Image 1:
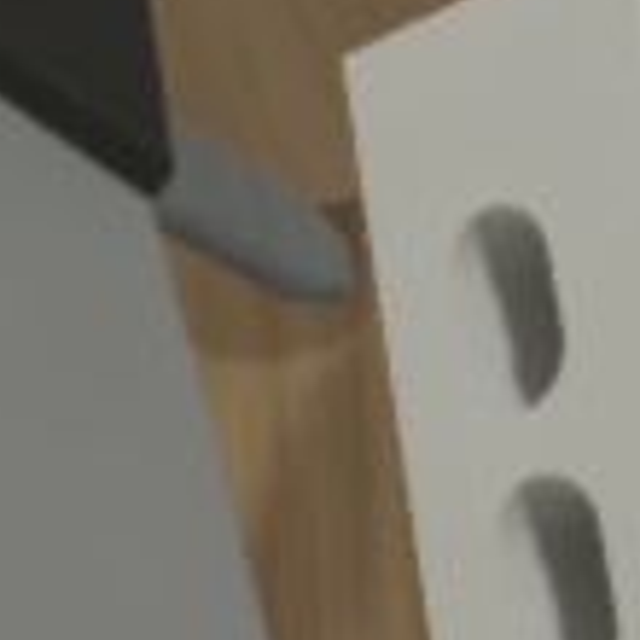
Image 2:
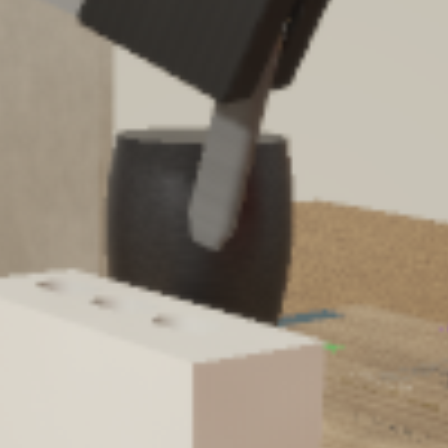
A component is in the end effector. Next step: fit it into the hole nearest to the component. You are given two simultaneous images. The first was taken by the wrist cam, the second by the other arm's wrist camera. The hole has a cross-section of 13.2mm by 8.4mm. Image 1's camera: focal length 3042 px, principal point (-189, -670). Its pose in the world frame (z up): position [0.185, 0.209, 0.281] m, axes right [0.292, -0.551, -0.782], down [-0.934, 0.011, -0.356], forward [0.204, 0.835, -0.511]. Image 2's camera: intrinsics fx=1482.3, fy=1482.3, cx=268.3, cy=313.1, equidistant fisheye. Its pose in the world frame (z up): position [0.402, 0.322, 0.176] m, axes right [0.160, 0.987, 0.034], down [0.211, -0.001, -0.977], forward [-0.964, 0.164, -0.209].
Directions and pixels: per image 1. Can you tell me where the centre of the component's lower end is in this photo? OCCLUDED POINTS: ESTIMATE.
(336, 269)

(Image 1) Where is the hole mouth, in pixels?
(504, 307)

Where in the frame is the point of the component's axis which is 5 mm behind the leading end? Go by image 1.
(276, 235)

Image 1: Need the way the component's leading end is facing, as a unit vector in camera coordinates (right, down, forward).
[0.80, 0.51, 0.31]

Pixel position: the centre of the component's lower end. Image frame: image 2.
(206, 243)

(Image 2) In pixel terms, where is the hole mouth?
(187, 323)

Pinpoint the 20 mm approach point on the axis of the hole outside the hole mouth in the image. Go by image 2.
(190, 195)

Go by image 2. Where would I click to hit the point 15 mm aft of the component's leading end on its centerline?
(228, 152)

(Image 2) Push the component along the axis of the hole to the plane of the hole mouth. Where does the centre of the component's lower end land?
(204, 322)

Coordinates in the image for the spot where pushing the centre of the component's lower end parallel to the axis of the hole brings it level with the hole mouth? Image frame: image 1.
(471, 307)

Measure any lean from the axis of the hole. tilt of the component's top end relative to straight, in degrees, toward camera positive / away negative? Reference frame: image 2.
+9°

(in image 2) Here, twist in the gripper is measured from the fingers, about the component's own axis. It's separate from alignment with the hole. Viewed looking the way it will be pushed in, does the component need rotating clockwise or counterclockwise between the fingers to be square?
counterclockwise

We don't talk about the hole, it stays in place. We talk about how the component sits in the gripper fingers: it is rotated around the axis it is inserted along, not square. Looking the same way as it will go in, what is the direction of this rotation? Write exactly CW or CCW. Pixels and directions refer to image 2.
CW

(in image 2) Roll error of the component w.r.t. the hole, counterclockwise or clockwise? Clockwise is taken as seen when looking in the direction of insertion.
counterclockwise

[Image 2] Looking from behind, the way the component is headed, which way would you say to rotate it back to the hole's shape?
Clockwise.

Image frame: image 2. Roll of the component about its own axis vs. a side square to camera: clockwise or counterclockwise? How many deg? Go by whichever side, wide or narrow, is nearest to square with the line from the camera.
Can't tell exactly from this view: probably between 48° clockwise and 9° clockwise. A closer look or another angle would help.

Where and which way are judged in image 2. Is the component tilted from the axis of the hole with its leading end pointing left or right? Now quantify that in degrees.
left, 12°

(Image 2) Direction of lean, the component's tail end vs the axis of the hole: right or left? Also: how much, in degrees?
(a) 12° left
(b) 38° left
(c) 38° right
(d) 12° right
d

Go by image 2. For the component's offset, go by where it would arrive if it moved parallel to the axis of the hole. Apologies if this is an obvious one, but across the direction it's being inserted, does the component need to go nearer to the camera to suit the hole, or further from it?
nearer
